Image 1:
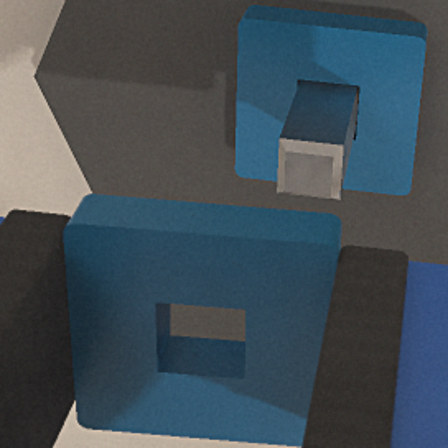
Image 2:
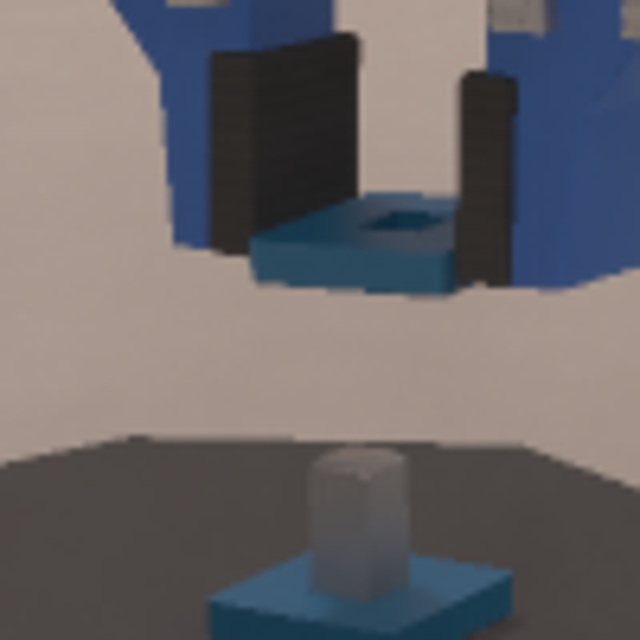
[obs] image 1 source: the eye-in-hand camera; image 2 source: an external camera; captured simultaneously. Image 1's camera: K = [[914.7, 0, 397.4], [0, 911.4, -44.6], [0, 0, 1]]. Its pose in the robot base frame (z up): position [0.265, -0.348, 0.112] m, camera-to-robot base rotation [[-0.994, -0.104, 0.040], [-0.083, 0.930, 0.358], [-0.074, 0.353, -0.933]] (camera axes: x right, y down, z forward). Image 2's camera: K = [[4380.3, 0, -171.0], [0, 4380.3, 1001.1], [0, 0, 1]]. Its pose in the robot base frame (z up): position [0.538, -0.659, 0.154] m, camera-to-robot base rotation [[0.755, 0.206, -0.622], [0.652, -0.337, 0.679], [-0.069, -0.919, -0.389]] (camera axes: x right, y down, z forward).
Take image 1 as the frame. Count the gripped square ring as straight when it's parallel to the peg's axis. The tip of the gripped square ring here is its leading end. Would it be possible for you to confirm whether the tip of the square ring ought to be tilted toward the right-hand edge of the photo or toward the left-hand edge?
It ought to be tilted toward the right-hand edge.

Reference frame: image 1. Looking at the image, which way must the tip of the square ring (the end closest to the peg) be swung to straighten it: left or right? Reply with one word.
right

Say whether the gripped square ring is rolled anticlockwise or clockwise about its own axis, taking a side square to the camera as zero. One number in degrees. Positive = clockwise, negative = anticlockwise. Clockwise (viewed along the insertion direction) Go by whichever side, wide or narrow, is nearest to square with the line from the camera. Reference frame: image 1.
-14.0

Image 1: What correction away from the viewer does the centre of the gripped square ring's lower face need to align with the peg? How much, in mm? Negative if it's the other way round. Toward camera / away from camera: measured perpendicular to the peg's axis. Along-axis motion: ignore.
-3.1

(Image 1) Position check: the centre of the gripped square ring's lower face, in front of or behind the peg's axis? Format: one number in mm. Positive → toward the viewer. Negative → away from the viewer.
-3.1
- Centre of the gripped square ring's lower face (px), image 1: (212, 305)
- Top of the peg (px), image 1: (308, 174)
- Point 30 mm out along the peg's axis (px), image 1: (250, 373)
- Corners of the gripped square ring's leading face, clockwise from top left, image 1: (81, 190), (342, 212), (331, 409), (94, 389)
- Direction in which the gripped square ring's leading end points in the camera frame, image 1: [0.04, -0.35, 0.93]
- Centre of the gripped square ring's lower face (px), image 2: (409, 265)
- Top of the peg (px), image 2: (357, 453)
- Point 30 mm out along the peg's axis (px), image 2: (350, 175)
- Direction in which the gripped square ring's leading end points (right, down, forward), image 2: [0.10, 0.93, 0.37]
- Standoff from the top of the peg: 20.7 mm
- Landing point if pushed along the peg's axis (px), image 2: (412, 456)
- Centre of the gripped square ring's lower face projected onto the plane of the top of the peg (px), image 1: (258, 181)

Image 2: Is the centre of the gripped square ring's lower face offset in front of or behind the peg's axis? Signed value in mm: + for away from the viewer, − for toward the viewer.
-1.9
